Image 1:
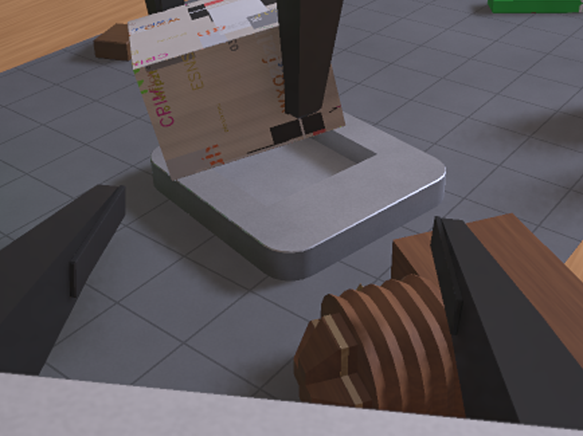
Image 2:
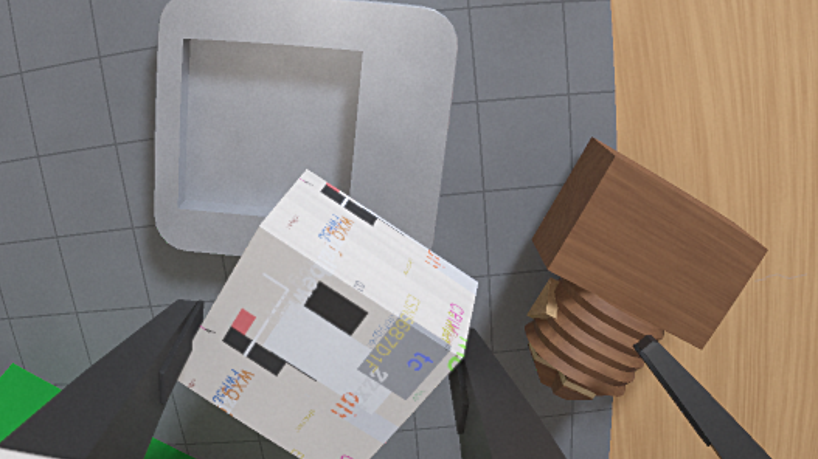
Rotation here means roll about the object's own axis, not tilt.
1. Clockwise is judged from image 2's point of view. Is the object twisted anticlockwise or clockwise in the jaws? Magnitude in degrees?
clockwise, 26°
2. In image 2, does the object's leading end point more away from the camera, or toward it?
away
